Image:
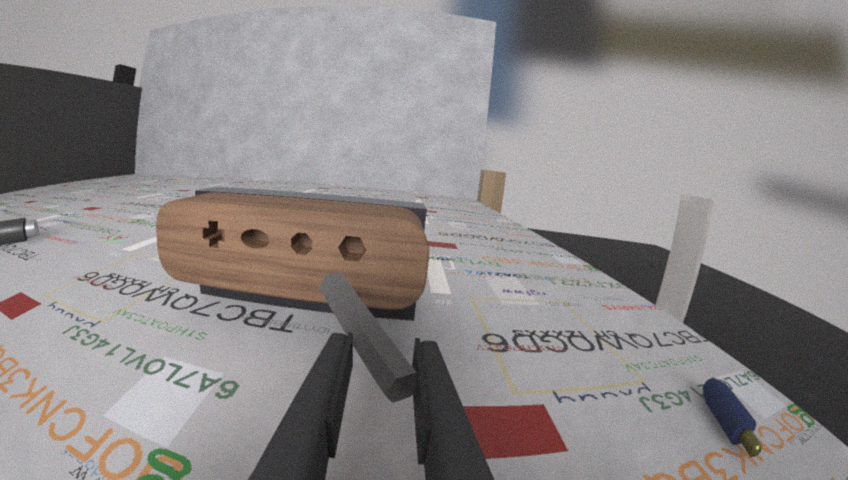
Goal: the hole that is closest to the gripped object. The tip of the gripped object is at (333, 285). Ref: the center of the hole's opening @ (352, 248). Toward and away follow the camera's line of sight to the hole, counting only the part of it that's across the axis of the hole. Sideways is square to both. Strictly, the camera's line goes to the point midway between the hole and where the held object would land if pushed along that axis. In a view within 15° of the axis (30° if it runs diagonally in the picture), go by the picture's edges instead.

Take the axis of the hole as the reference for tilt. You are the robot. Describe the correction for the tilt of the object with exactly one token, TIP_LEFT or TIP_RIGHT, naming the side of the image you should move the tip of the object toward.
TIP_RIGHT
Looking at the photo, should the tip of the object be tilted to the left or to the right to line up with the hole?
To the right.
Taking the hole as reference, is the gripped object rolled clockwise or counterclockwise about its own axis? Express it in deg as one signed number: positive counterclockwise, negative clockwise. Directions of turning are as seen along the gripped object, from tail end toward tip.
0
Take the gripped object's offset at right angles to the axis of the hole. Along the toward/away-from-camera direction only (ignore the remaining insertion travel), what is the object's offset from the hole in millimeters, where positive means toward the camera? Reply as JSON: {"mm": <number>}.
{"mm": -4.8}
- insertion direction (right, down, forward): [-0.07, -0.22, 0.97]
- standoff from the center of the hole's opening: 22.6 mm
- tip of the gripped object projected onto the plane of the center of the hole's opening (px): (346, 261)
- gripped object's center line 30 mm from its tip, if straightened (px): (305, 341)
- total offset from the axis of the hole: 4.8 mm
